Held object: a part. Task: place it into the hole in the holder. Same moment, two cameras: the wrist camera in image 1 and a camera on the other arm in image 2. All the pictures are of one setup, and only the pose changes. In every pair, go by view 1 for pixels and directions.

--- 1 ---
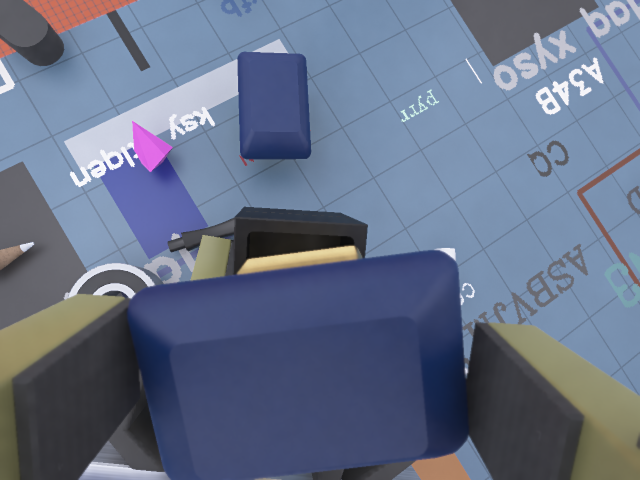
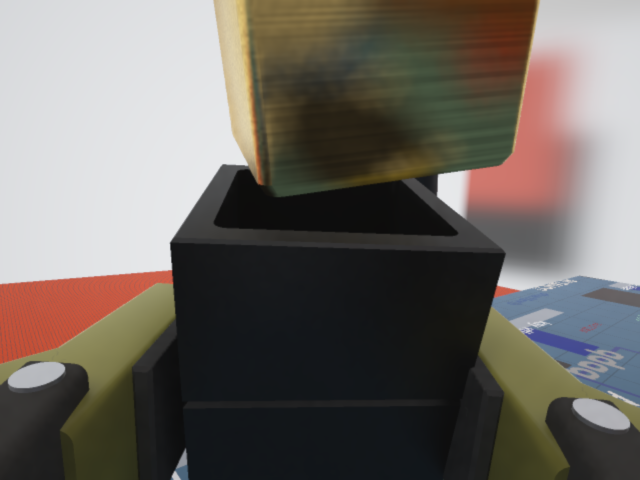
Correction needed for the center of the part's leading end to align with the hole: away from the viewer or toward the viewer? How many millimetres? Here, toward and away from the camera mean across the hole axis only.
3.7 mm toward
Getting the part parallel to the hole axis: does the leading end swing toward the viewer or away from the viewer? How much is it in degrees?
0°
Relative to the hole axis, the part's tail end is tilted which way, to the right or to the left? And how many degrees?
8° left
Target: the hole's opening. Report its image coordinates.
[298, 286]
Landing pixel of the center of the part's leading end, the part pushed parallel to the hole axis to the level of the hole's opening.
[306, 297]

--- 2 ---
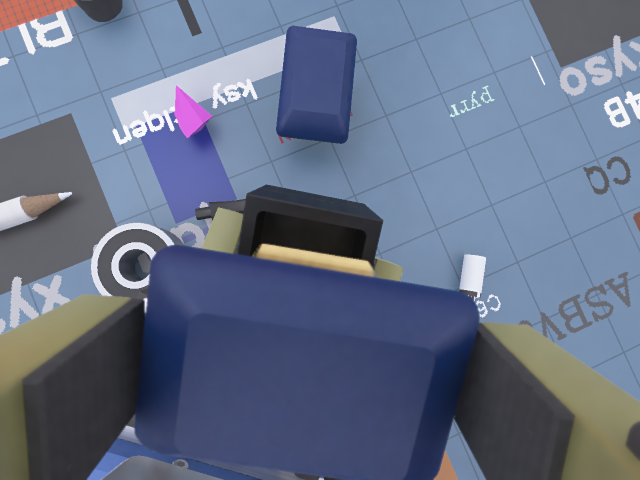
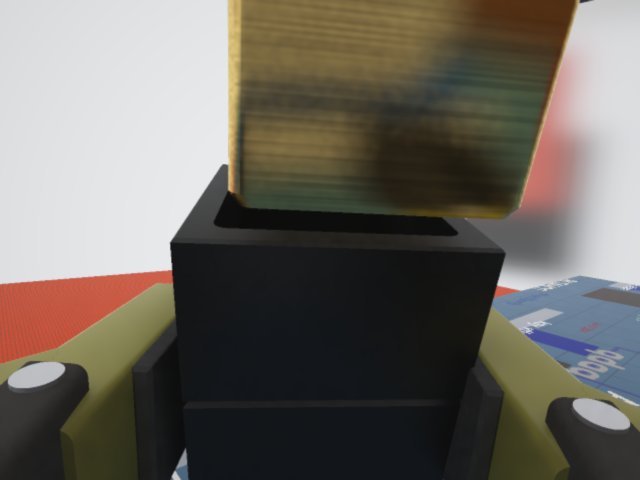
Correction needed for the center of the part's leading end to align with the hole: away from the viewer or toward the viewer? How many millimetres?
7.1 mm toward
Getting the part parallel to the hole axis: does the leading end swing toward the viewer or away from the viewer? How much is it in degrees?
0°
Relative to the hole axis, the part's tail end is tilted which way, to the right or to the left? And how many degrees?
1° right
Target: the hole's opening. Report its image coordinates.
[302, 273]
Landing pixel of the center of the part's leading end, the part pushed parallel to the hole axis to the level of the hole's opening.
[306, 299]

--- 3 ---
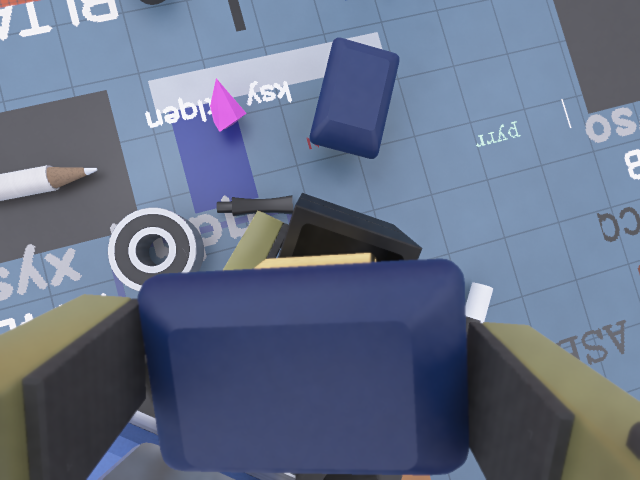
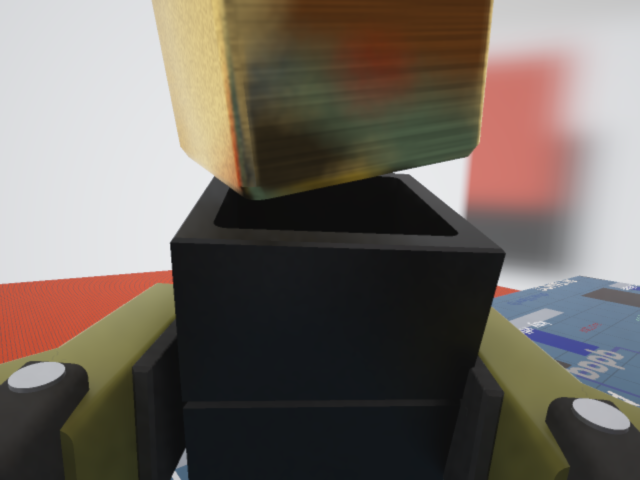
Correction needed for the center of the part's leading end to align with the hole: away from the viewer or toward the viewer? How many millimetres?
3.2 mm toward
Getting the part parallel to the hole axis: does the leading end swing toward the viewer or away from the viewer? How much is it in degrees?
3° toward
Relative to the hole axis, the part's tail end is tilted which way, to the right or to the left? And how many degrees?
7° left
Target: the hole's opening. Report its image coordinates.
[337, 288]
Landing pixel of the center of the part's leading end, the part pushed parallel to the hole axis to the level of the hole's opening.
[322, 300]

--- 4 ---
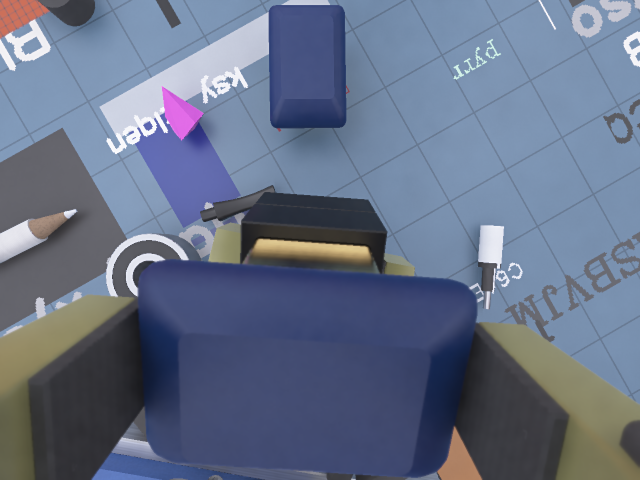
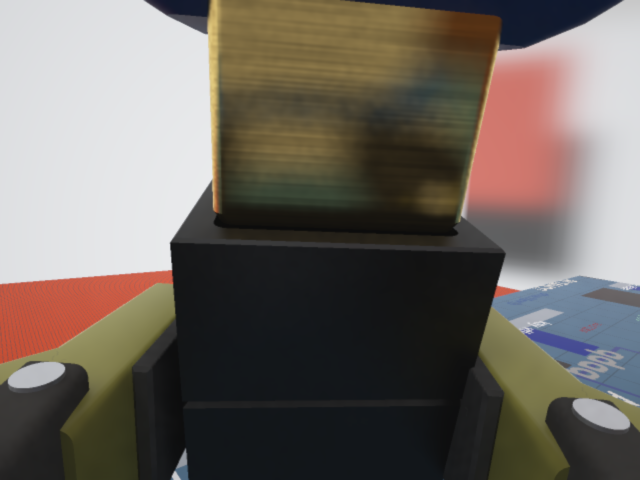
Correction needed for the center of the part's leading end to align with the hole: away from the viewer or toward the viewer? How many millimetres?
0.1 mm toward
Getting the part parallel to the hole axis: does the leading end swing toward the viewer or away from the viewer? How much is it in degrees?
0°
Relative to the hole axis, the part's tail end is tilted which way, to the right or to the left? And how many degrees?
0°
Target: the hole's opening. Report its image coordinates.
[309, 294]
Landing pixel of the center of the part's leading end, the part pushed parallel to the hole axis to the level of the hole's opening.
[309, 294]

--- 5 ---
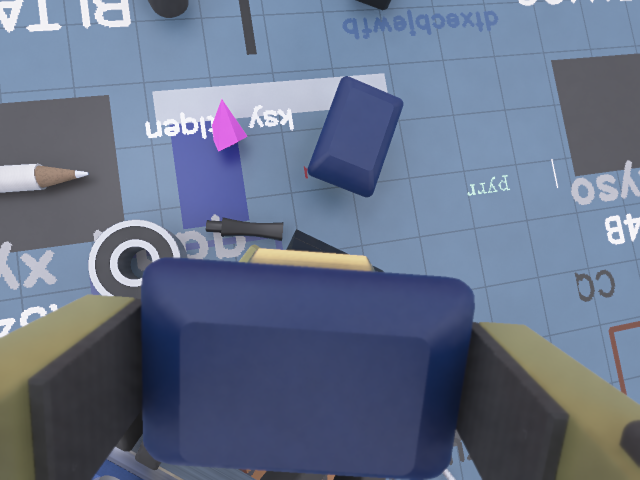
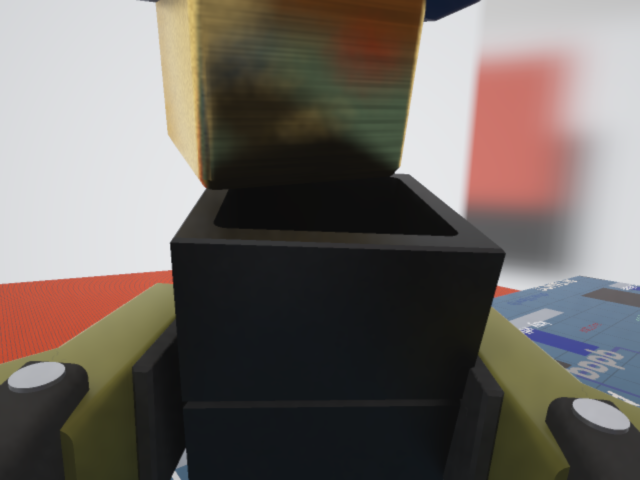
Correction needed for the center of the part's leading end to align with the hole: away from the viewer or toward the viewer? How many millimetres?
10.6 mm away
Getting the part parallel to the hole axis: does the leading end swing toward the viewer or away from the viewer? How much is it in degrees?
2° away
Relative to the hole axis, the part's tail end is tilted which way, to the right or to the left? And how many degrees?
2° left
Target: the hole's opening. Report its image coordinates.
[322, 336]
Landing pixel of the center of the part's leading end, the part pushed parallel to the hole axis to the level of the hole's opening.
[308, 300]
